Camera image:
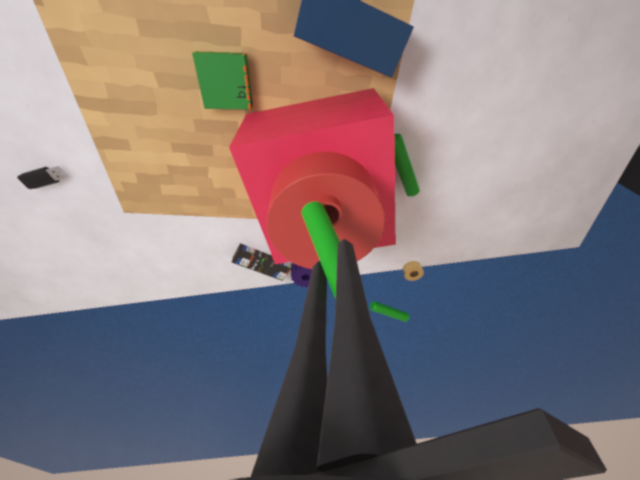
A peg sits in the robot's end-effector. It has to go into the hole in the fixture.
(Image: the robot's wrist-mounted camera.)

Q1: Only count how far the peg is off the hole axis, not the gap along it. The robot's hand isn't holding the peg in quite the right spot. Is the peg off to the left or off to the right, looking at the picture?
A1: It's off to the left.
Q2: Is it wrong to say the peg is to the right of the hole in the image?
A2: Yes
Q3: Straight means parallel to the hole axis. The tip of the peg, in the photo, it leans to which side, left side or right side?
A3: left
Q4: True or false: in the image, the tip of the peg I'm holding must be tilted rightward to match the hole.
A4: True
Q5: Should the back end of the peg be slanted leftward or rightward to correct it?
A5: It should be slanted leftward.
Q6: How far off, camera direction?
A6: 7.2 mm too close to the camera.
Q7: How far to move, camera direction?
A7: 7.2 mm away from the camera.
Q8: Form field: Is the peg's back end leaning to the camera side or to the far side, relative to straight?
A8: The back end leans 9° to the far side.
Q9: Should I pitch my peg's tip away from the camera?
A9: Yes.
